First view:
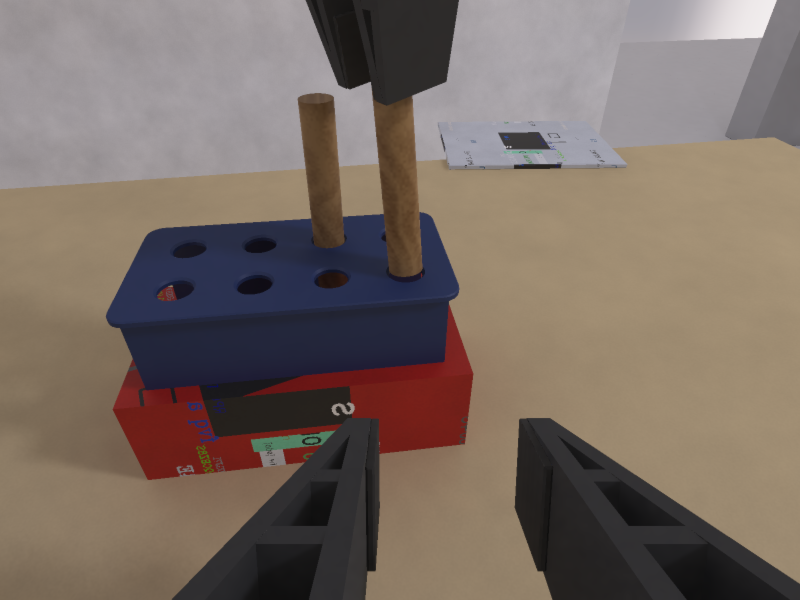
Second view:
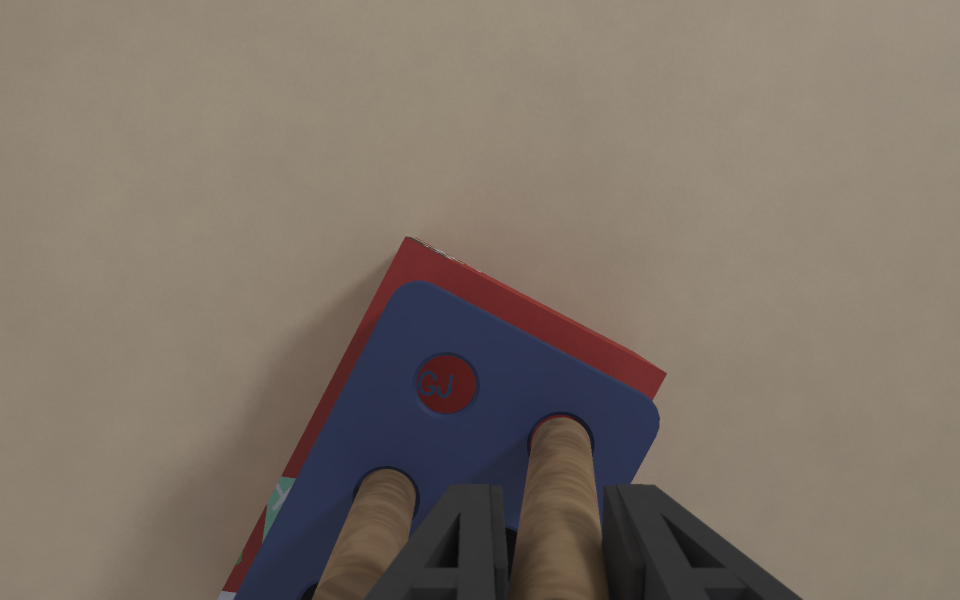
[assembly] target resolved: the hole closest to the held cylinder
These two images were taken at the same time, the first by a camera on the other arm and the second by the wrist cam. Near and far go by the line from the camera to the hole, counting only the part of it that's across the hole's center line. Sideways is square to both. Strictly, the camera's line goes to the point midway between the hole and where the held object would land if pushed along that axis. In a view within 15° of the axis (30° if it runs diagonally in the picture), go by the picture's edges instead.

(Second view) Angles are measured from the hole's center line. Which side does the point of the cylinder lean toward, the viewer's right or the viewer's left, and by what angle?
The viewer's right, 6°

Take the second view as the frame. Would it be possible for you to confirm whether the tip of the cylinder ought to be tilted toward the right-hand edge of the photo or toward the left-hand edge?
It ought to be tilted toward the left-hand edge.

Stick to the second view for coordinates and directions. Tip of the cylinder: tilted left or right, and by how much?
Right by 6°
